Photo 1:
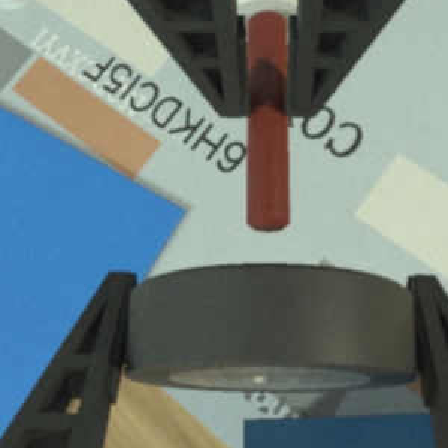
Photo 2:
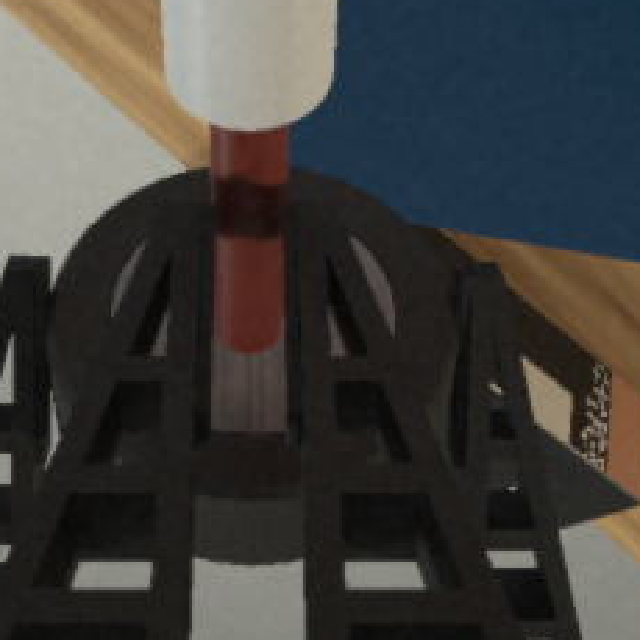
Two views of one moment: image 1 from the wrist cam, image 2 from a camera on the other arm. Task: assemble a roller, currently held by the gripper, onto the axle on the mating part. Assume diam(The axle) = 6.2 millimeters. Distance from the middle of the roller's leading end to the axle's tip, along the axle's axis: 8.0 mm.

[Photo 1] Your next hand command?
Tilt the roller's rear end 2.6° away from the camera, pivoting on its leading end. Move the roller 7.9 mm towards the camera. Then guide it straight on.
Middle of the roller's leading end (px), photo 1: (272, 295)
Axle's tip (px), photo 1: (268, 228)
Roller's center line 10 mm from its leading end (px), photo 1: (271, 366)
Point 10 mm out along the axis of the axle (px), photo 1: (268, 300)
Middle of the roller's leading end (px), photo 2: (253, 308)
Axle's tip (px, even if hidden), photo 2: (248, 330)
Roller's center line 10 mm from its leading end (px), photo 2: (251, 369)
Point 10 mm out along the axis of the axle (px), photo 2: (248, 390)
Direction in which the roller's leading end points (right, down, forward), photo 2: [0.02, -0.77, -0.64]
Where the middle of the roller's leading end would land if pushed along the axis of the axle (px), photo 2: (253, 258)
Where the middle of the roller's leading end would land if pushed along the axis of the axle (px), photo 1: (271, 241)
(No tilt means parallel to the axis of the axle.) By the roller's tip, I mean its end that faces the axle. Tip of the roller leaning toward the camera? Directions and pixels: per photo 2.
No
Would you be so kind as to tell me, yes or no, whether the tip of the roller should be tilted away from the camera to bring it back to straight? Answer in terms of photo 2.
No
